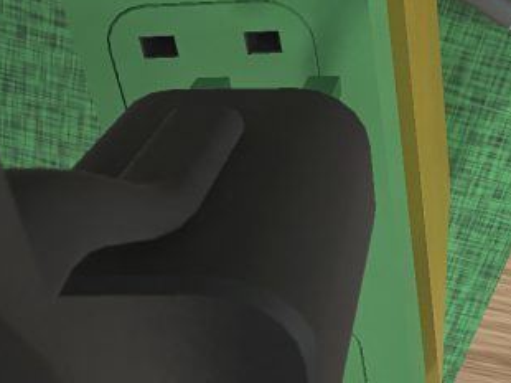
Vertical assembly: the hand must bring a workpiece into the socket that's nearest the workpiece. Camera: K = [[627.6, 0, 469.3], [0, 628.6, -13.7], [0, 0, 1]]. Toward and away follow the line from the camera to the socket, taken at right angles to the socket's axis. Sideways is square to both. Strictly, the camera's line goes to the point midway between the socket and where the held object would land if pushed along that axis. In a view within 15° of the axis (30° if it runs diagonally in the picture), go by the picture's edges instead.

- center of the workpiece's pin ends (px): (276, 124)
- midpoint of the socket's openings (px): (219, 84)
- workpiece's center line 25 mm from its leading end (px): (234, 208)
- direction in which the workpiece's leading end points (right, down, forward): [0.00, -0.36, 0.93]
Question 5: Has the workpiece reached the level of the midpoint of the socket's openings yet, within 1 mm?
no
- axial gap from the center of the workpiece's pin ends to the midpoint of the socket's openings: 8.1 mm
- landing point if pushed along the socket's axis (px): (287, 103)
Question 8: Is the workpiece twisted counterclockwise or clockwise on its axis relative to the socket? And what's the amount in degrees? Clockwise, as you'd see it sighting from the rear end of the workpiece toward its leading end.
1.9 degrees clockwise
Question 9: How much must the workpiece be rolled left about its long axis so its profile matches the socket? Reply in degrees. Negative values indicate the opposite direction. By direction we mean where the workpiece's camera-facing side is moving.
1.9
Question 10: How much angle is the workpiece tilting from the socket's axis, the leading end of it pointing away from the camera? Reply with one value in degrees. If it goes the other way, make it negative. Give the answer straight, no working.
0.0
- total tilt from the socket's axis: 0.0 degrees
